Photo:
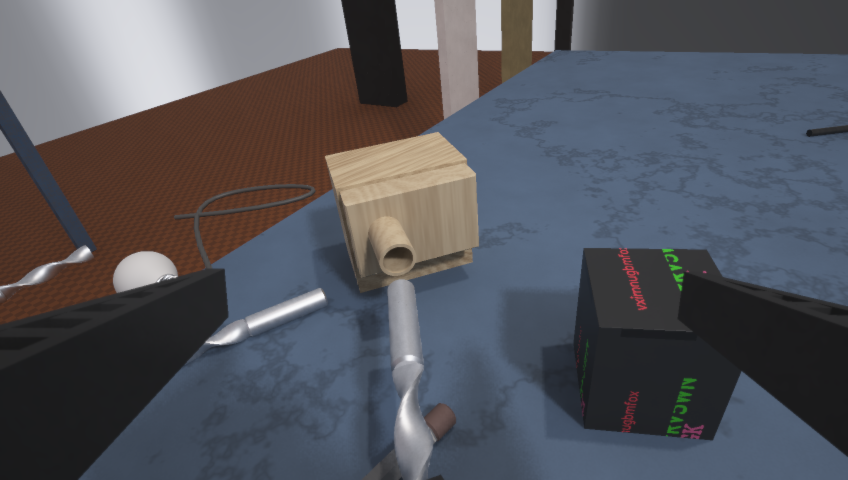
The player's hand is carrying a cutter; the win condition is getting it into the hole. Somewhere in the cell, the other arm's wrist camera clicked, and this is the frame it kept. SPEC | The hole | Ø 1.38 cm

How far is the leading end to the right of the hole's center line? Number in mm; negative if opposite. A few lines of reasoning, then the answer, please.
Leading end at (400,288), hole at (398,260)
Gap along the axis ≈ 19.6 mm
Pushed straight in, it lands at (389,262)
Its miss has a component of 8.7 px to the left
Scale that way ≈ 2.27 px/mm
Offset = 8.7 / 2.27 = 3.8 mm
Answer: -3.8

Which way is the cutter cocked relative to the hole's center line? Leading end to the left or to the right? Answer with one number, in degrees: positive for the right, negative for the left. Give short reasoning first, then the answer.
Leading end at (400,288)
50 mm back along its center line: (409,389)
If it were straight, that would be at (441,381)
The difference has a component of 32.0 px to the left
At about 3.22 px/mm, that's 32.0 / 3.22 = 9.9 mm
Its back end leans asin(9.9 / 50) = 11° that way, so its leading end points to the right
Answer: 11

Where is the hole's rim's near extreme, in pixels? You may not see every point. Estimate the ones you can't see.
(393,248)

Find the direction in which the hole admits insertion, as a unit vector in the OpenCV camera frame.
[-0.29, -0.50, 0.82]

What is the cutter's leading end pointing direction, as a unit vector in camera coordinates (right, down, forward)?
[-0.10, -0.54, 0.84]

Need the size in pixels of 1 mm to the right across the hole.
2.3

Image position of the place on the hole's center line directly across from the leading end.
(410,285)
